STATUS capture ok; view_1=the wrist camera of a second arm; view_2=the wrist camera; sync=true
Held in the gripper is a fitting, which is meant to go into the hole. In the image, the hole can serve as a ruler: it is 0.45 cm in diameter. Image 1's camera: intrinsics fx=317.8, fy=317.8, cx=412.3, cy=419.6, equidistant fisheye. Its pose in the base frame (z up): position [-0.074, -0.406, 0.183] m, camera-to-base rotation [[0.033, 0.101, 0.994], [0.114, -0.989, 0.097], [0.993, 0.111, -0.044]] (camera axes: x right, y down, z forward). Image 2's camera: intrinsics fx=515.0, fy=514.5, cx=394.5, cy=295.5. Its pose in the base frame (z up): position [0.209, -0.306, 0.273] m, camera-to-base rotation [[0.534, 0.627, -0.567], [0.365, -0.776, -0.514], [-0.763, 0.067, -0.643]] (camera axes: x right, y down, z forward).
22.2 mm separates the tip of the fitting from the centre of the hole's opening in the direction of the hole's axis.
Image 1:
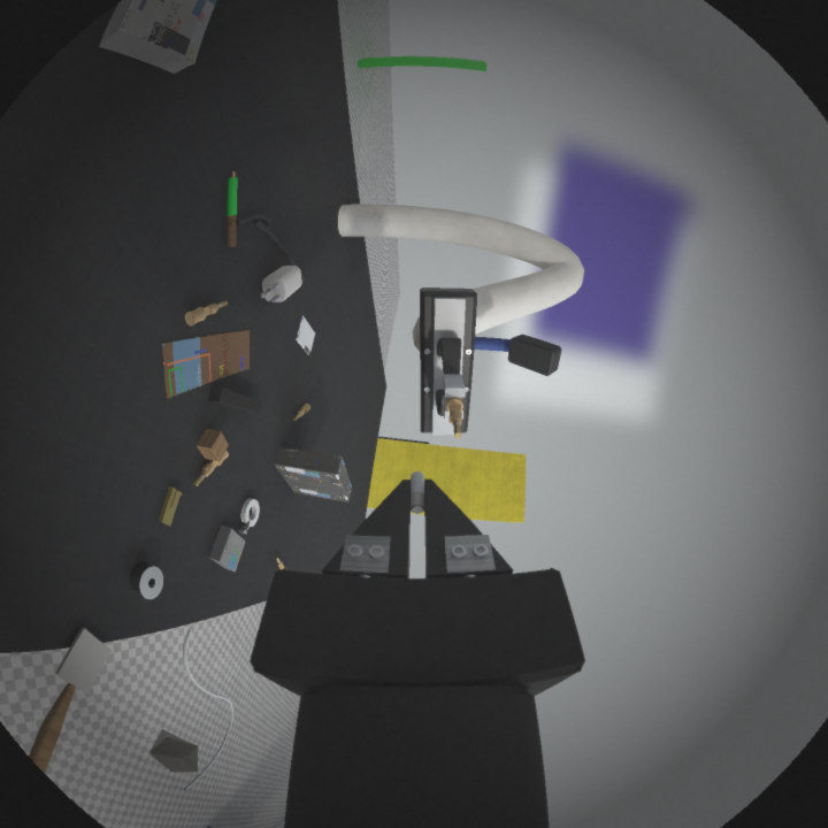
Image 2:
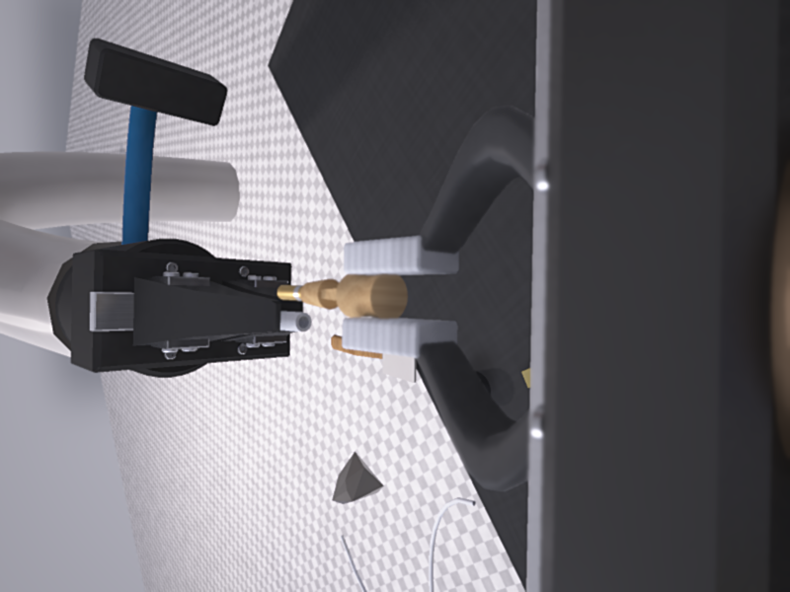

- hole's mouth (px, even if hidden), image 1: [417, 476]
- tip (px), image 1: [457, 435]
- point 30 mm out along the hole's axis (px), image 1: [417, 442]
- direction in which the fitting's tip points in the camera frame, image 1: [-0.07, 0.52, -0.85]
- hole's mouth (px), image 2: [303, 322]
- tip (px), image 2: [283, 292]
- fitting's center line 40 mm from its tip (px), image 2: [370, 295]
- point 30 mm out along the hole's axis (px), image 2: [359, 327]
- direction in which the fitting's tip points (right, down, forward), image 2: [-0.67, -0.03, 0.74]
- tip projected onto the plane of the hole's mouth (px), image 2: [244, 291]
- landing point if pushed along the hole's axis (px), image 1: [462, 460]
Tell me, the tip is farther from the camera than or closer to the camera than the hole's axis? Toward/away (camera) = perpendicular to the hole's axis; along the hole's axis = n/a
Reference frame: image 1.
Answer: closer
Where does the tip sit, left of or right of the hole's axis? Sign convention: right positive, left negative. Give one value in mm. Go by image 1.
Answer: +24.1
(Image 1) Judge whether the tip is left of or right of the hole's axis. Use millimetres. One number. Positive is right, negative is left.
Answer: +24.1
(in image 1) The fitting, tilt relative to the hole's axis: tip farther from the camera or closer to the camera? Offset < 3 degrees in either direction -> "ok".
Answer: ok
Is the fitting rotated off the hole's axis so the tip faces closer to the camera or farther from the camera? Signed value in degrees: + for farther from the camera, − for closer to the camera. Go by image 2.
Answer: +3
